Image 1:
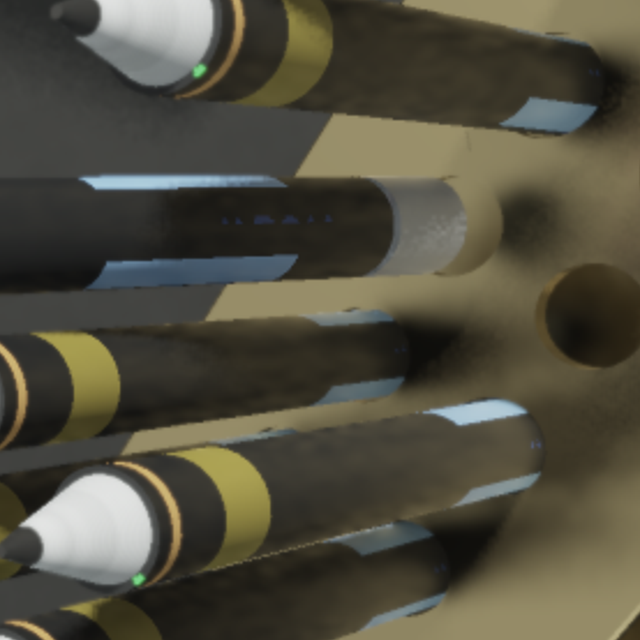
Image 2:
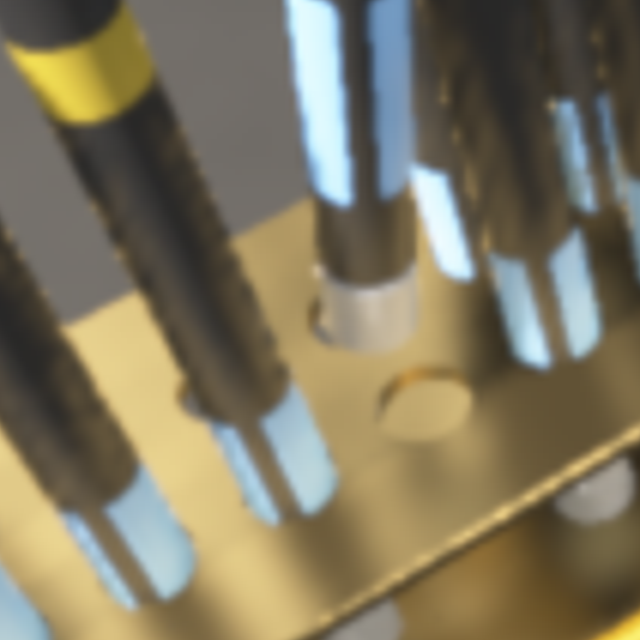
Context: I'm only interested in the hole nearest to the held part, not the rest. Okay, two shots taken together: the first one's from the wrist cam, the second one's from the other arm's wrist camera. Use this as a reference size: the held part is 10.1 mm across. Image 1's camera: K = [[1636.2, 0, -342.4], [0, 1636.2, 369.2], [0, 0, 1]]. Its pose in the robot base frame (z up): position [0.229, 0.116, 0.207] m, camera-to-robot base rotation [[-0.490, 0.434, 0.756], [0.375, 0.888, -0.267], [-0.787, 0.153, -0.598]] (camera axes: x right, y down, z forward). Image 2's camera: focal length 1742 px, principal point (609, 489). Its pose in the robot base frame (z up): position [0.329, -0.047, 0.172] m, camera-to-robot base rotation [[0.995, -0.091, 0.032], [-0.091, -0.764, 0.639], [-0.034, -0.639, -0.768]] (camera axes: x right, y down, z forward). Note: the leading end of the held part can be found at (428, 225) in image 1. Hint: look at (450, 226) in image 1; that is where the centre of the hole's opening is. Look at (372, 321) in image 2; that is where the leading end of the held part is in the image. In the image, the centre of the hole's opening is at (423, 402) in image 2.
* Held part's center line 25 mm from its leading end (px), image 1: (258, 229)
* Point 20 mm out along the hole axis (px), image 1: (365, 225)
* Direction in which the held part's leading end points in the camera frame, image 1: [0.87, -0.06, 0.48]
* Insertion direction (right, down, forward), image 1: [0.75, -0.06, 0.66]
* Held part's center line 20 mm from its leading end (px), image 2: (362, 196)
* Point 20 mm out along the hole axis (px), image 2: (380, 280)
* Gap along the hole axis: 12.6 mm
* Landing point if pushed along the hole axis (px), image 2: (399, 396)
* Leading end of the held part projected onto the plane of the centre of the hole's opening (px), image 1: (479, 225)
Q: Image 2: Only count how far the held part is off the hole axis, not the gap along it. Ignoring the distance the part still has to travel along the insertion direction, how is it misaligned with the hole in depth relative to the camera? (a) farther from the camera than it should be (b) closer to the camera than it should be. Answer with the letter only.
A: a
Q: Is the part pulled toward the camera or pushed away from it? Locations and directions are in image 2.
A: pushed
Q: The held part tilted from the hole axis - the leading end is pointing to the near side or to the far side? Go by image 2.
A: Far side
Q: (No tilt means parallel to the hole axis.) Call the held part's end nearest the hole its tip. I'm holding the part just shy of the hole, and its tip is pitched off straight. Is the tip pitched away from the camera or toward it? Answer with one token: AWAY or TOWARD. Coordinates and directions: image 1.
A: TOWARD
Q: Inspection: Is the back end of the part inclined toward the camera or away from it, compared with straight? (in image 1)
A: The back end is inclined 12° away from the camera.
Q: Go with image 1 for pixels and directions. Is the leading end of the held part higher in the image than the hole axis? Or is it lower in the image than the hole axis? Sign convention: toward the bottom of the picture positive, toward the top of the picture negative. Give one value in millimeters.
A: -0.1
